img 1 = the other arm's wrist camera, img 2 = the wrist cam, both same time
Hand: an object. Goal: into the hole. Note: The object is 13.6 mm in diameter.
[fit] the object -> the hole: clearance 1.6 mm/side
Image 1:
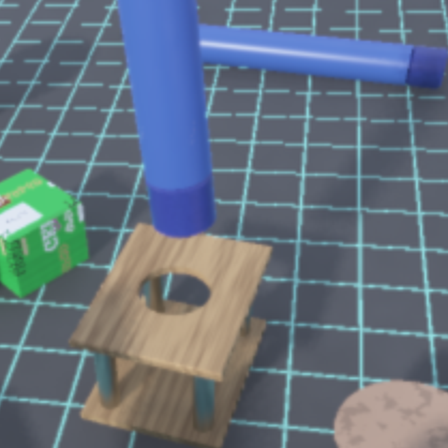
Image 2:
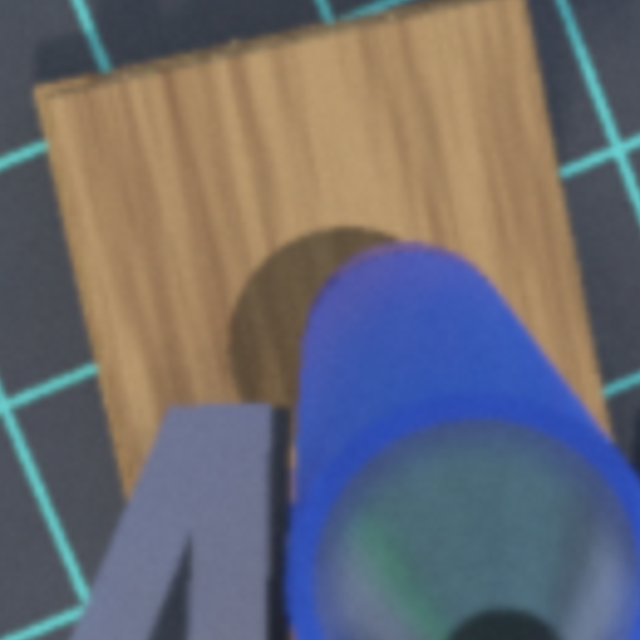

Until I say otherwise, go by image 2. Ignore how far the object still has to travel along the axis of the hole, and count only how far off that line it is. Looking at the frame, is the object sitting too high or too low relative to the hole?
Too high

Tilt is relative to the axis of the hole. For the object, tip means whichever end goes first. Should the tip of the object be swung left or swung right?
It should be swung left.

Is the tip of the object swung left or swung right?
It's swung right.

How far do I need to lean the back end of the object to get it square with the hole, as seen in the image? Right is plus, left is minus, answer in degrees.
6°

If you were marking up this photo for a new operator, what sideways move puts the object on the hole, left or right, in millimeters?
Left, 1.8 mm

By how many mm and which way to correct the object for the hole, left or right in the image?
1.8 mm left

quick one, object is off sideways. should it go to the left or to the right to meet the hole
to the left
